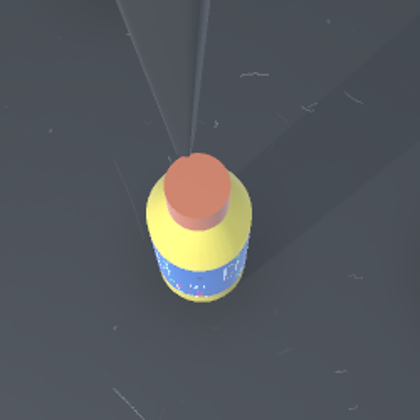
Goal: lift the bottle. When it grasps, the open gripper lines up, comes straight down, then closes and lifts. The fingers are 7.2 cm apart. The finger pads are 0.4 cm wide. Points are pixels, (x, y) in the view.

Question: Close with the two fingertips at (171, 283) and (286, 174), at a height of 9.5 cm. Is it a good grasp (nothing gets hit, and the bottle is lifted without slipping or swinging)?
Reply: No.
